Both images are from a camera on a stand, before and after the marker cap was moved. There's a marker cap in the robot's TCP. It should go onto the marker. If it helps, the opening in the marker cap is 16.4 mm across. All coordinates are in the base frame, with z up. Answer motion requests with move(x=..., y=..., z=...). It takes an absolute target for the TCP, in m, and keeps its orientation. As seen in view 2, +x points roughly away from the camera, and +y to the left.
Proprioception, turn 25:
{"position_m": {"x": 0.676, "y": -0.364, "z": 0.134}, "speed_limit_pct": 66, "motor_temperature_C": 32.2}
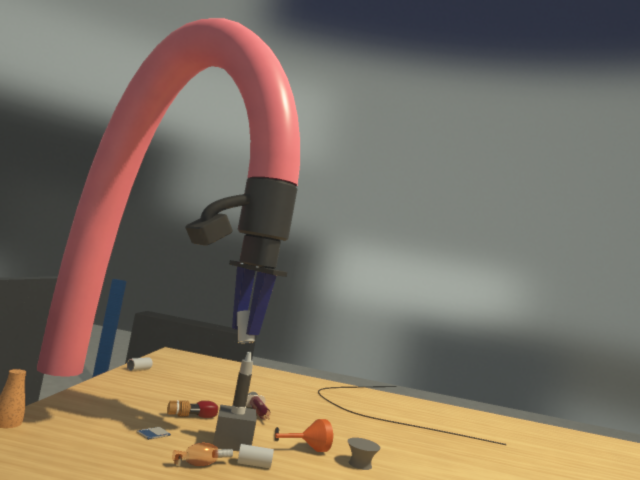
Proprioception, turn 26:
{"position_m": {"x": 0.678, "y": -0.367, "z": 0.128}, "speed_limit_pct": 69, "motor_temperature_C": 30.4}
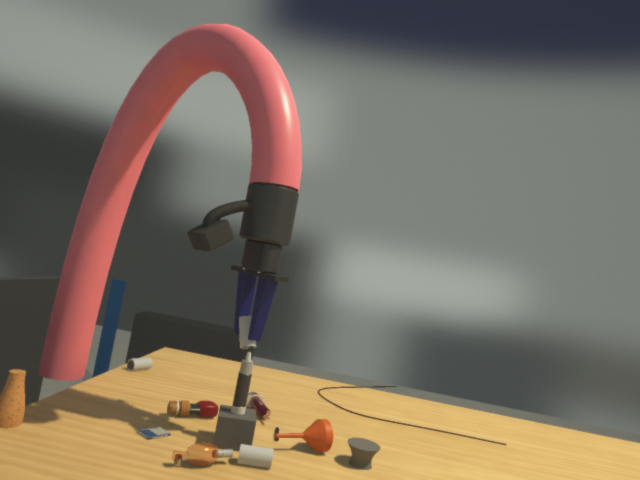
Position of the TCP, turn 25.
{"x": 0.676, "y": -0.364, "z": 0.134}

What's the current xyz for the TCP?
{"x": 0.678, "y": -0.367, "z": 0.128}

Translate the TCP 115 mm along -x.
move(x=0.563, y=-0.367, z=0.128)

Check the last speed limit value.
69%
